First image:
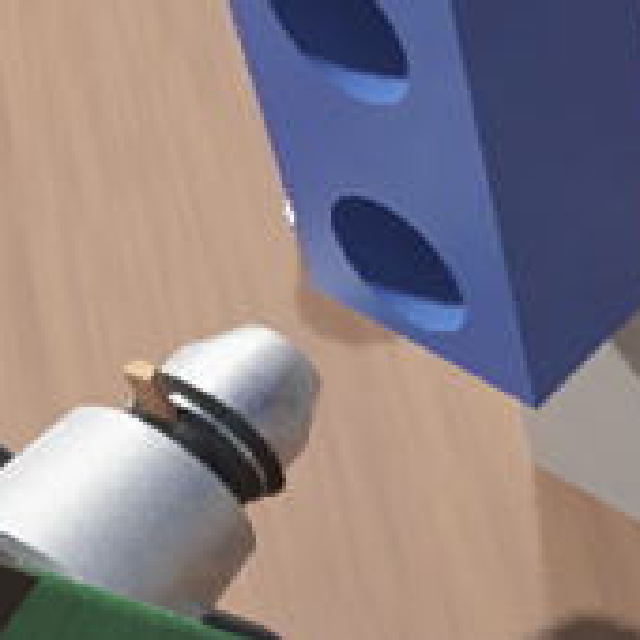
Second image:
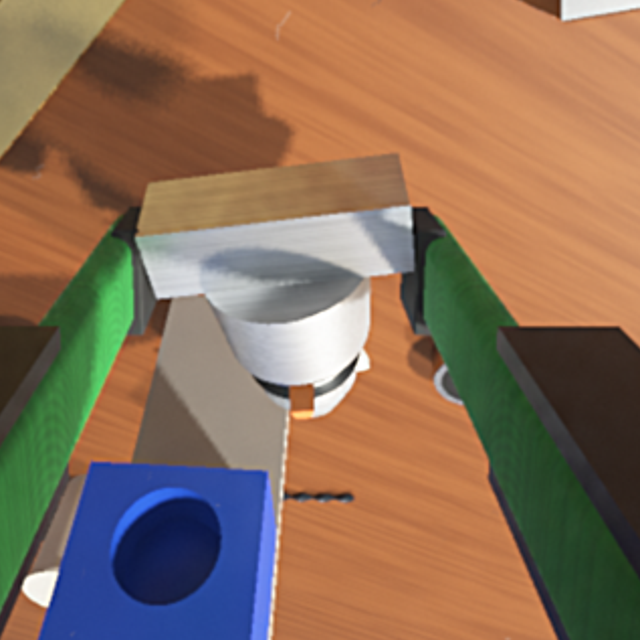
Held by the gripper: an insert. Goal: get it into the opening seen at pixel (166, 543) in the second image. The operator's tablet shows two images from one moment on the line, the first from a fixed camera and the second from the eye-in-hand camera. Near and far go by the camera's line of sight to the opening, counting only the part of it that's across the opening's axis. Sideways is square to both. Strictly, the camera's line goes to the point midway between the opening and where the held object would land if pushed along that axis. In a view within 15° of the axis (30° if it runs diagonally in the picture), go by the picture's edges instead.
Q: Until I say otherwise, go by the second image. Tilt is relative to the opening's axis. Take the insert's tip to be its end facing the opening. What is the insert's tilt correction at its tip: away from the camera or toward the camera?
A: The tip needs 4° away from the camera.
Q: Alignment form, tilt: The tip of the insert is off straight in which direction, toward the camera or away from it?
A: The tip is off straight by 4° toward the camera.
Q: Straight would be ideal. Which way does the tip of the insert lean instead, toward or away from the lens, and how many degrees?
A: Toward the lens, 4°
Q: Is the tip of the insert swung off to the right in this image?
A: Yes.
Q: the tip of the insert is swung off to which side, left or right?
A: right
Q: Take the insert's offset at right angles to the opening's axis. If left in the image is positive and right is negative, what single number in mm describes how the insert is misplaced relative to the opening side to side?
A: -42.7 mm
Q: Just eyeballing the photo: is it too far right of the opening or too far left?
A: It's too far right.
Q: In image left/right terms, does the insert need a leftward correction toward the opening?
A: Yes
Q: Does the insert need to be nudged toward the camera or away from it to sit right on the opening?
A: Toward it
